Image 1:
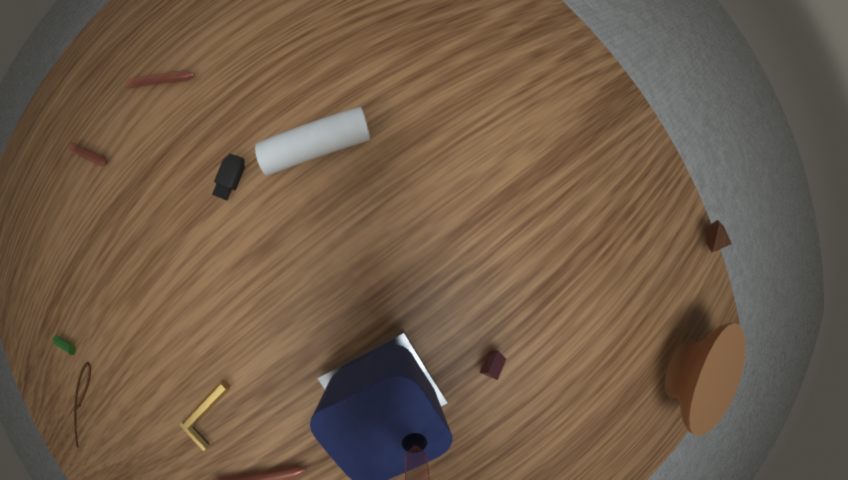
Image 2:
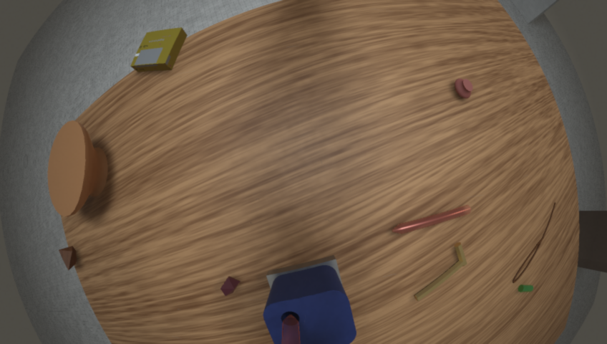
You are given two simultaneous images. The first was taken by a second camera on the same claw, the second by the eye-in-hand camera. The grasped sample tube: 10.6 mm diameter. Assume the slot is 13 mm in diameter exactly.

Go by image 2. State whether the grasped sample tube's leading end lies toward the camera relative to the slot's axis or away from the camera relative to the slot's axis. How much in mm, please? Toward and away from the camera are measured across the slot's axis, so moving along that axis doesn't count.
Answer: 2.6 mm toward

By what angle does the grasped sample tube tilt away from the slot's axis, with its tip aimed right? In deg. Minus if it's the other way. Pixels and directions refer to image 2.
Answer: -3

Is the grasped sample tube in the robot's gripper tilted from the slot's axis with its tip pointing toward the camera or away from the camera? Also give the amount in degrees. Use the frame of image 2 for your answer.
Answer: 1 deg toward
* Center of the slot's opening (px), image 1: (414, 443)
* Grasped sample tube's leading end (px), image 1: (415, 447)
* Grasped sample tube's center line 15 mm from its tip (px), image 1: (416, 464)
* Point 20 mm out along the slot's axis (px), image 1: (418, 466)
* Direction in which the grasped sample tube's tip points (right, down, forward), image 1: [-0.06, 0.07, 1.00]
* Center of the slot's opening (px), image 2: (290, 318)
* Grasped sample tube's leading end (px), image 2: (290, 316)
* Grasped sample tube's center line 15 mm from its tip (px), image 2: (290, 328)
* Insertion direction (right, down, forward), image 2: [-0.01, 0.09, 1.00]
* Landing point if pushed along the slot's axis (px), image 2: (290, 315)
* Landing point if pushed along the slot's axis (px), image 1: (415, 447)

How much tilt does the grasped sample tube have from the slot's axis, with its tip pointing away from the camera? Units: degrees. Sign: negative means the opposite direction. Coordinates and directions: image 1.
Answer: +1

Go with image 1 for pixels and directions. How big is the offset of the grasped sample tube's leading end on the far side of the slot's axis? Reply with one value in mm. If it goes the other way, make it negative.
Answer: +2.6

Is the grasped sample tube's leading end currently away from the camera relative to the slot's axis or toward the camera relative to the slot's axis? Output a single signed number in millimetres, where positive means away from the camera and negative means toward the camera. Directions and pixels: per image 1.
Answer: +2.6
